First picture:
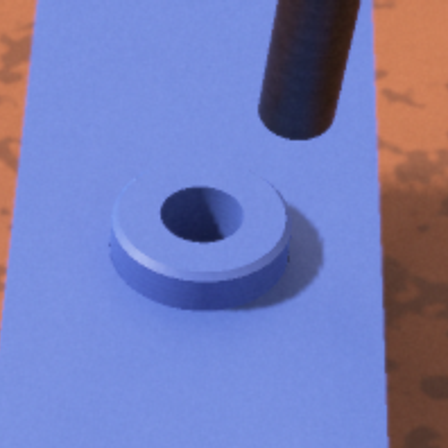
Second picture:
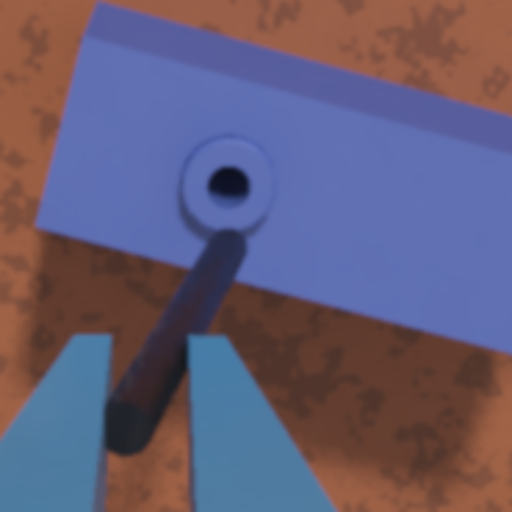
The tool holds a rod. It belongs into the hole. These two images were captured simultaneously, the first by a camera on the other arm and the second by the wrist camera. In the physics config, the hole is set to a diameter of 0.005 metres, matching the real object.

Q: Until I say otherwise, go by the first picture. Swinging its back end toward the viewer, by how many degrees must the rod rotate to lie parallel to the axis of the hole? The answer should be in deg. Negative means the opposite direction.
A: -10

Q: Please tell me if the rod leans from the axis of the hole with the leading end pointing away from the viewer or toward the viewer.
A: away

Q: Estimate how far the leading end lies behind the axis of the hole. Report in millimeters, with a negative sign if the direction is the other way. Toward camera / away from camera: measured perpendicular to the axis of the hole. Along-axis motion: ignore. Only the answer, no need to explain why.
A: 1.3
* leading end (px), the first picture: (296, 110)
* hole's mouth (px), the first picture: (201, 214)
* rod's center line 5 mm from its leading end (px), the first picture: (308, 51)
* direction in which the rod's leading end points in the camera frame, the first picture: [0.03, 0.49, 0.87]
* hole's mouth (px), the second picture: (228, 187)
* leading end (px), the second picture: (227, 247)
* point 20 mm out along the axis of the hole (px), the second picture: (236, 232)
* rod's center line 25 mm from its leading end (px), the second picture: (190, 312)
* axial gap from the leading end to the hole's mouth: 7.4 mm
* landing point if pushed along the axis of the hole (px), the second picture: (225, 230)
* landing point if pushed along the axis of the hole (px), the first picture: (284, 206)

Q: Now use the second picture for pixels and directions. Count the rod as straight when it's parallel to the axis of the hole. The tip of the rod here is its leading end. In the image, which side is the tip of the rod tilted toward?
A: Right
